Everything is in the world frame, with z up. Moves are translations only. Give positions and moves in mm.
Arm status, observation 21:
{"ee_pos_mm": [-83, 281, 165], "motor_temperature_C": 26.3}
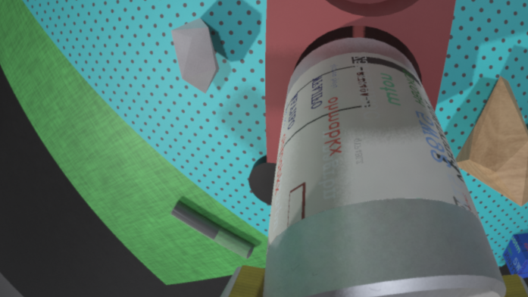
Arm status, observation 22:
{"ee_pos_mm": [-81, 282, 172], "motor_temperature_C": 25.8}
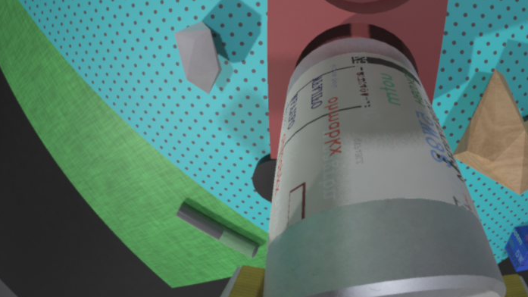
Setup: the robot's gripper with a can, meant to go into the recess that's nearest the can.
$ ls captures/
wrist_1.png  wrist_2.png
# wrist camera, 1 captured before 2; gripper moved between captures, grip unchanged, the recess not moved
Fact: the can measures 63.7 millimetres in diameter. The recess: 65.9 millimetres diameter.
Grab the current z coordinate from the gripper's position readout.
172 mm
